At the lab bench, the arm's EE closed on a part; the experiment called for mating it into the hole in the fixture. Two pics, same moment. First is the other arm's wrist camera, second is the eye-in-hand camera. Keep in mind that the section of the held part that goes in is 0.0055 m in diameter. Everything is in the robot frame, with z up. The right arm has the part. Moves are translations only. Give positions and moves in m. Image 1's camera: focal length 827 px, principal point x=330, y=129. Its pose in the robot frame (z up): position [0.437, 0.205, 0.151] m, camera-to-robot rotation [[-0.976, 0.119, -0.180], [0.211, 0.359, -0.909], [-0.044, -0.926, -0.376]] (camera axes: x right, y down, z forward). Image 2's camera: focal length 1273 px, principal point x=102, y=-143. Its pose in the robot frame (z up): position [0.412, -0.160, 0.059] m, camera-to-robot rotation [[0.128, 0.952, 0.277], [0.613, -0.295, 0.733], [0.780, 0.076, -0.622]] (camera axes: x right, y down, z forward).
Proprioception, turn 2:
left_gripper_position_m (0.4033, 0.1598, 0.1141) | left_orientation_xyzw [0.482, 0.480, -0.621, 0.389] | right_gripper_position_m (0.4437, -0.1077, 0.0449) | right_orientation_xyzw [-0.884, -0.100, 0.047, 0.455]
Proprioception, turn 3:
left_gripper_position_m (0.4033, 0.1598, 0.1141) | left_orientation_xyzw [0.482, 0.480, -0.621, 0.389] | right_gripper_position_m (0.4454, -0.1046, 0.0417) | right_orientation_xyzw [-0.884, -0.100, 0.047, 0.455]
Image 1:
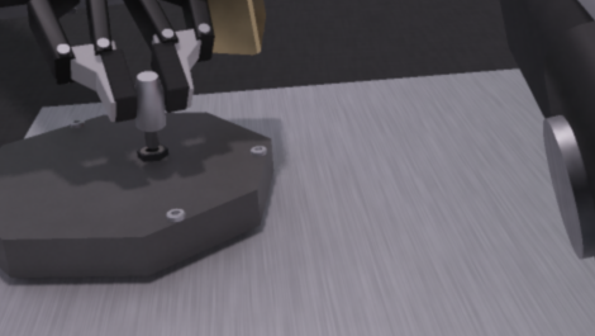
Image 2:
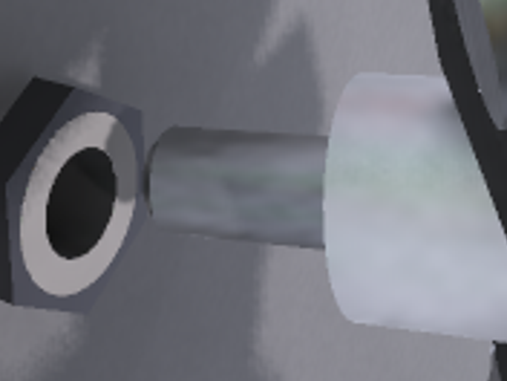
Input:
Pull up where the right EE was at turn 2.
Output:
(0.4437, -0.1077, 0.0449)
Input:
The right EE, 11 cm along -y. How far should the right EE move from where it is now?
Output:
(0.0000, -0.1100, 0.0000)
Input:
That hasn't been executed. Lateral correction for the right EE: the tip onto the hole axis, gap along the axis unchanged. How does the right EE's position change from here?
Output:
(0.0004, -0.0032, 0.0000)
